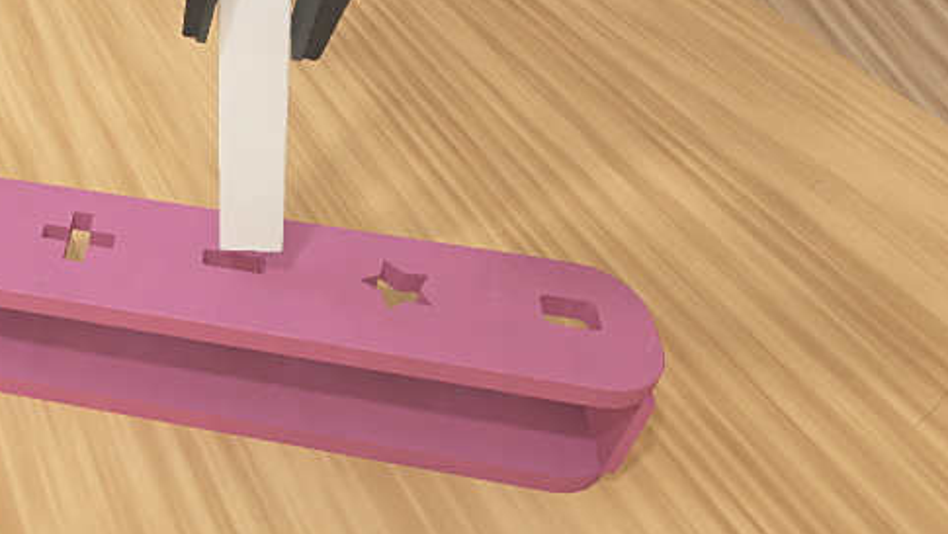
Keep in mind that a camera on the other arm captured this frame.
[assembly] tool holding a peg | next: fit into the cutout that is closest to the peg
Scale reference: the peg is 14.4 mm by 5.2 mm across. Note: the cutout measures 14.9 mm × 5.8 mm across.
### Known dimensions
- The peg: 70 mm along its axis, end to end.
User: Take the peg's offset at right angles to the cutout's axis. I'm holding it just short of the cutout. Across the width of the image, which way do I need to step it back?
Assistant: To the left.

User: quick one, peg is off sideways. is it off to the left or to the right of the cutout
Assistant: to the right

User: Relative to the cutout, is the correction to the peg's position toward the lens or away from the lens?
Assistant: Away from the lens

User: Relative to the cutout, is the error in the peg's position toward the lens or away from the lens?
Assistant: Toward the lens

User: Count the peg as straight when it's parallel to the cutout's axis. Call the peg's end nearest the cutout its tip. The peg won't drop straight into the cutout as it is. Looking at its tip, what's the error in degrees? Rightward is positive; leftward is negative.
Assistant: +8°

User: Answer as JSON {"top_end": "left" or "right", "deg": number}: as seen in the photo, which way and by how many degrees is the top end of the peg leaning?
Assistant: {"top_end": "left", "deg": 8}
